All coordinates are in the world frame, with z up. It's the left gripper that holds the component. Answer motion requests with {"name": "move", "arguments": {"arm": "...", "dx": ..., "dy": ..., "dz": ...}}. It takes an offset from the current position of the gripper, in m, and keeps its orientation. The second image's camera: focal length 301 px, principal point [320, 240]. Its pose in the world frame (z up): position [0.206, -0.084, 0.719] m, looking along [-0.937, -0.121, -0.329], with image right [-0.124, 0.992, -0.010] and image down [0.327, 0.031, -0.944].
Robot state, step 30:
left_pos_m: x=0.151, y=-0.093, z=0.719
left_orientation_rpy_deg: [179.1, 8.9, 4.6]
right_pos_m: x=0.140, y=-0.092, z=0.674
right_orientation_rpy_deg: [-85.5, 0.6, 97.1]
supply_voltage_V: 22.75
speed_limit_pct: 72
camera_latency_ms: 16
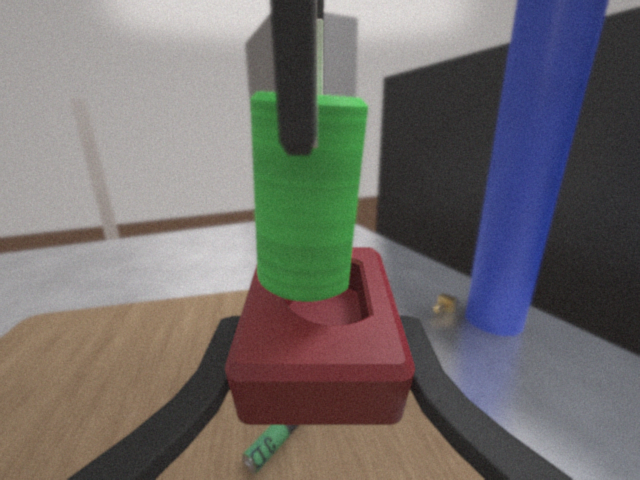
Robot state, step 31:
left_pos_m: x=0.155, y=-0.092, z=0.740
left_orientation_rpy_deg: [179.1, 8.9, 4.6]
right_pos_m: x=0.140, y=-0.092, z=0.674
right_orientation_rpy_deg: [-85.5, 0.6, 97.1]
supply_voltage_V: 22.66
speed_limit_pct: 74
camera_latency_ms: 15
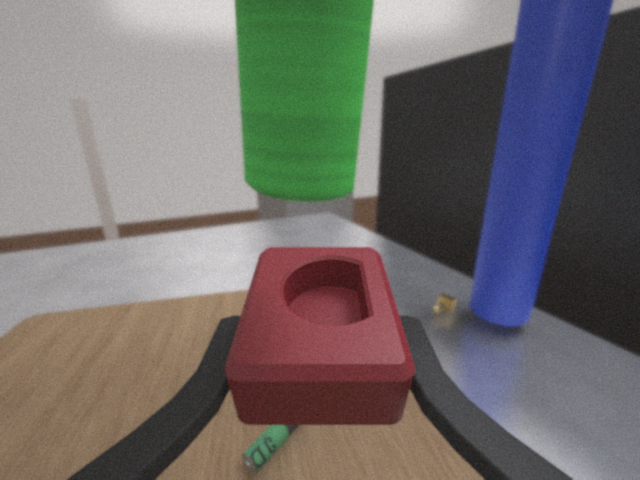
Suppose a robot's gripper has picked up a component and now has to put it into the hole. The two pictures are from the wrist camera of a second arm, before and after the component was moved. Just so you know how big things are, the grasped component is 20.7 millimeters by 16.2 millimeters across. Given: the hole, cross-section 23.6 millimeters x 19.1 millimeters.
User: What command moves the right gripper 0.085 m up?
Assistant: {"name": "move", "arguments": {"arm": "right", "dx": 0.000, "dy": 0.000, "dz": 0.085}}
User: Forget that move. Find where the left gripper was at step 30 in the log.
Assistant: x=0.151, y=-0.093, z=0.719
